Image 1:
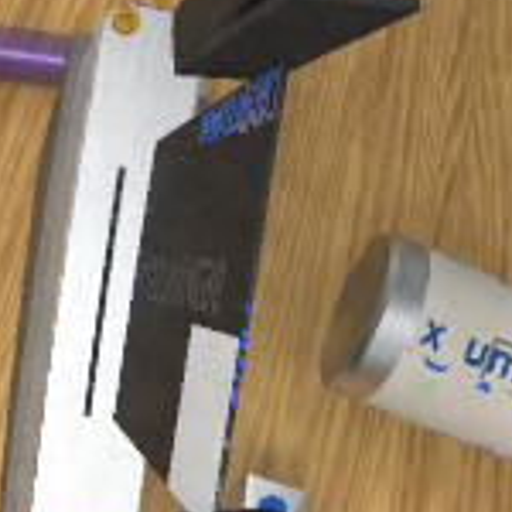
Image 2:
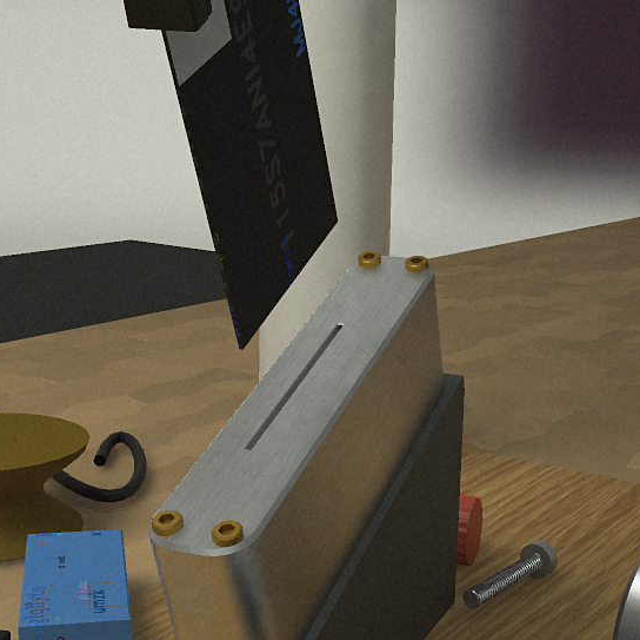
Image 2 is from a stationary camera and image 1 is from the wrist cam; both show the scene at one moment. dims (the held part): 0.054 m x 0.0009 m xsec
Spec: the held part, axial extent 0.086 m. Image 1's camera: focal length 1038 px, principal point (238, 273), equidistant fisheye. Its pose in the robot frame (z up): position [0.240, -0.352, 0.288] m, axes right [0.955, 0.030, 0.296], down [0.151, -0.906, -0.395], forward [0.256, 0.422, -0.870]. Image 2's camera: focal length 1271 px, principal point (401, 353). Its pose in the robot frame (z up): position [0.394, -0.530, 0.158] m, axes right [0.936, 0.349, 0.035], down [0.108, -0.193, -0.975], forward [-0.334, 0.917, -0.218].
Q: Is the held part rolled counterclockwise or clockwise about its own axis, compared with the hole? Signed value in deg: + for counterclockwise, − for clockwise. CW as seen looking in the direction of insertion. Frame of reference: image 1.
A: 0
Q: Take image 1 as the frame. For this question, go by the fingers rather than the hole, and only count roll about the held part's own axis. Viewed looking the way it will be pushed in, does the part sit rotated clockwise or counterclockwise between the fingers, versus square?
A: clockwise
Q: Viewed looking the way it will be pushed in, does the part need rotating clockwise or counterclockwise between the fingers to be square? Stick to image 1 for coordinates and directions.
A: counterclockwise
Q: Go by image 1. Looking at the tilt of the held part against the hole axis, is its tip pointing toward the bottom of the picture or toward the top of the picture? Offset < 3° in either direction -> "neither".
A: Up
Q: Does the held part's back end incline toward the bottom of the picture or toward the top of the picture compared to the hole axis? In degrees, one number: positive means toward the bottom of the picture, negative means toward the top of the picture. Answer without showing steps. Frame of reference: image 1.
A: +4
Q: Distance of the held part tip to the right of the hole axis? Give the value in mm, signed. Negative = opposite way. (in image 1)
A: +2.3
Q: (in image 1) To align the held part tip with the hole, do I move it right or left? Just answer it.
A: Left
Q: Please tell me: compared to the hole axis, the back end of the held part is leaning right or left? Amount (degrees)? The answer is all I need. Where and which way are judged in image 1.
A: Left, 1°
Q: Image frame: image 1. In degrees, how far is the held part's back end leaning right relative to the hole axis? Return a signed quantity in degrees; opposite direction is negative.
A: -1
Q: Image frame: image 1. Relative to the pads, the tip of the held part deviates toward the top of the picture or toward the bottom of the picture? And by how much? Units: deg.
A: Up, 1°
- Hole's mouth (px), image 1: (104, 290)
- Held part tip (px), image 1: (135, 281)
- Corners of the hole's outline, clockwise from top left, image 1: (118, 170), (125, 171), (90, 412), (84, 411)
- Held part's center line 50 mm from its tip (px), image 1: (186, 288)
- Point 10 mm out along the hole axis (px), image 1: (110, 289)
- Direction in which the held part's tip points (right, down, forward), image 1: [-0.24, -0.01, 0.97]
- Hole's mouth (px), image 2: (297, 382)
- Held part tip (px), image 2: (292, 281)
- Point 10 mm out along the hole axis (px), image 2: (291, 346)
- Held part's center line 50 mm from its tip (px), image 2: (249, 75)
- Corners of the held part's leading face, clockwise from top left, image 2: (332, 224), (336, 224), (246, 346), (242, 346)
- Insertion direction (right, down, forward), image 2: [0.09, 0.84, 0.53]
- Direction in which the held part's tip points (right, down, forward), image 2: [0.13, 0.81, 0.57]
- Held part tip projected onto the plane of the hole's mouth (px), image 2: (307, 380)
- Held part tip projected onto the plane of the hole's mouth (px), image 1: (114, 286)
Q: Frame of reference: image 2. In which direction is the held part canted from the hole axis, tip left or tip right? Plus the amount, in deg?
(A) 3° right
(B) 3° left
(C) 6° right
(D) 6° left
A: A
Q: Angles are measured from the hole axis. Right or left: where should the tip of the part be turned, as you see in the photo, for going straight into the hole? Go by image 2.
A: left
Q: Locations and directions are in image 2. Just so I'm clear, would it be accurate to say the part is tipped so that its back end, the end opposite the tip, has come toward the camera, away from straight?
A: Yes
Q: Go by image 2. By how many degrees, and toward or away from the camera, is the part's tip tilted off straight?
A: 3 degrees, away from the camera.
